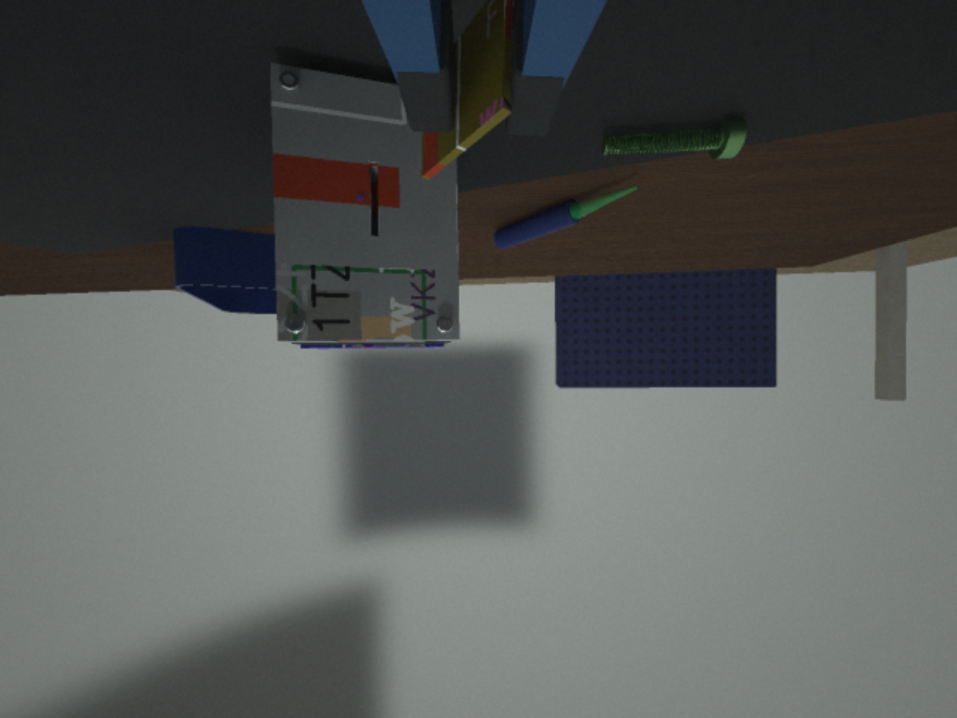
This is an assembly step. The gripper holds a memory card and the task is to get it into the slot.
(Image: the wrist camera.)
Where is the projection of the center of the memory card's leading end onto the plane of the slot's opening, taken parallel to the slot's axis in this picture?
[415, 188]
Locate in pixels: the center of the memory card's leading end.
[425, 132]
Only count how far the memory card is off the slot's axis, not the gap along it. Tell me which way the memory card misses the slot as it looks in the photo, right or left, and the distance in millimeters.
Right, 13 millimeters
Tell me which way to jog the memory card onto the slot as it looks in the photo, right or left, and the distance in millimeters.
Left, 13 millimeters
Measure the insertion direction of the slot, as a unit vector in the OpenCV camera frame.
[-0.26, -0.01, 0.97]
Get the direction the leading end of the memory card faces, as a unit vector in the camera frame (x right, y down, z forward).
[-0.60, -0.01, 0.80]
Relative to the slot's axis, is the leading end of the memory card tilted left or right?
left
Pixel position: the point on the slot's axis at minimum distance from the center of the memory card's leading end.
[370, 143]
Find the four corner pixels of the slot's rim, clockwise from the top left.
[369, 162], [377, 162], [378, 235], [370, 234]
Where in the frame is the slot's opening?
[374, 198]
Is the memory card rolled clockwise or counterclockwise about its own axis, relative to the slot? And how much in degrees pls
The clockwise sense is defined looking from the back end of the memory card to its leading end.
clockwise, 2°
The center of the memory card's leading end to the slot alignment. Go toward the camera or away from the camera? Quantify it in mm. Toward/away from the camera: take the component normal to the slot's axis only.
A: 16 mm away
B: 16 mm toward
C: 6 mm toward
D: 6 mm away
C
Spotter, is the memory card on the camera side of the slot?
No
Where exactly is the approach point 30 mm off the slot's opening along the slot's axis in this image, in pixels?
[370, 149]
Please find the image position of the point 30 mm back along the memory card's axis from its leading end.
[501, 52]
